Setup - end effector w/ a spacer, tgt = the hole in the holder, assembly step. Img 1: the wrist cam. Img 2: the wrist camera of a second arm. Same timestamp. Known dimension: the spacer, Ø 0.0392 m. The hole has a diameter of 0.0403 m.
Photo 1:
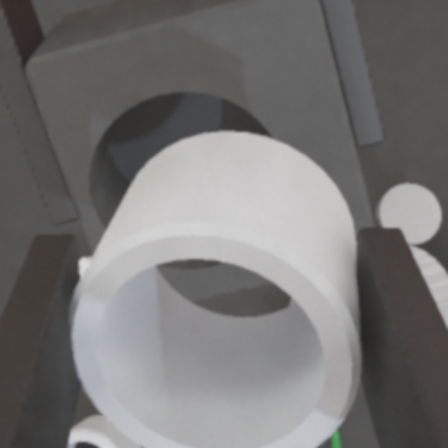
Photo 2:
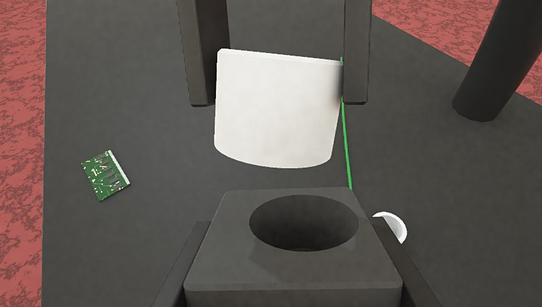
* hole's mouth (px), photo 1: (187, 184)
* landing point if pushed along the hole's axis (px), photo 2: (277, 221)
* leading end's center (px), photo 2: (273, 145)
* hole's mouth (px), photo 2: (302, 218)
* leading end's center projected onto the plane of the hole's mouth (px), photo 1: (229, 164)
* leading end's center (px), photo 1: (235, 240)
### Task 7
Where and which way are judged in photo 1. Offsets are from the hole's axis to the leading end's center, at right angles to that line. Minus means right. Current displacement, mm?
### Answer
-8.8 mm
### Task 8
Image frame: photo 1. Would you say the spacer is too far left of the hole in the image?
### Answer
No
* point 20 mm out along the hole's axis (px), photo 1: (184, 235)
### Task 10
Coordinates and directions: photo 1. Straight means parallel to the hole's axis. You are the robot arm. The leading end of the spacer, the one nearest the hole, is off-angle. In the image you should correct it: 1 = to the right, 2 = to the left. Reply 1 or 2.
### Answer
2
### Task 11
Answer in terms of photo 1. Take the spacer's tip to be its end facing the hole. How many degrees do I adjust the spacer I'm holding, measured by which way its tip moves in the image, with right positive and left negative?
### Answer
-9°
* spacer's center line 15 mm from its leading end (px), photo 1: (222, 294)
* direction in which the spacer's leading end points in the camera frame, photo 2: [-0.10, 0.94, 0.33]
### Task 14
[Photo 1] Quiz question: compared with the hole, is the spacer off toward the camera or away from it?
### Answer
Toward it
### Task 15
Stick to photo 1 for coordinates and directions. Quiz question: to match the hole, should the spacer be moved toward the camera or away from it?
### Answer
Away from it
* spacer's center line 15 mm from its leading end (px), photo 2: (277, 101)
